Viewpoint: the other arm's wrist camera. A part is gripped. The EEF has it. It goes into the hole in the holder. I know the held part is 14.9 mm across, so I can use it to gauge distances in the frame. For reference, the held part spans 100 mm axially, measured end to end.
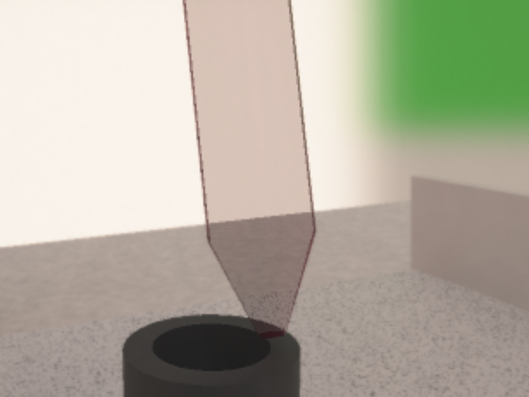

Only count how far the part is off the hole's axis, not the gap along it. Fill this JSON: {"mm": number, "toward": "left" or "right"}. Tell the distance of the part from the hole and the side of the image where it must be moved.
{"mm": 8.2, "toward": "left"}

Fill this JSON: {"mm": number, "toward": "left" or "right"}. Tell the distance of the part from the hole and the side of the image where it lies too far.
{"mm": 8.2, "toward": "right"}

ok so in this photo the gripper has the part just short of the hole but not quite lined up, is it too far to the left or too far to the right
too far to the right

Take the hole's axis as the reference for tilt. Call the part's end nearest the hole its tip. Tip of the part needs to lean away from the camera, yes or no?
Yes

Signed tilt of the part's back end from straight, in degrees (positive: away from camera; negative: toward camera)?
+8°

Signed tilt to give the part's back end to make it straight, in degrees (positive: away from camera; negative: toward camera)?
-8°

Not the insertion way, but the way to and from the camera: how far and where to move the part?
1.9 mm closer to the camera

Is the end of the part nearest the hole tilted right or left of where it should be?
right

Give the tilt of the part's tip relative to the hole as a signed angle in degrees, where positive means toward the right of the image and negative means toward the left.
+6°
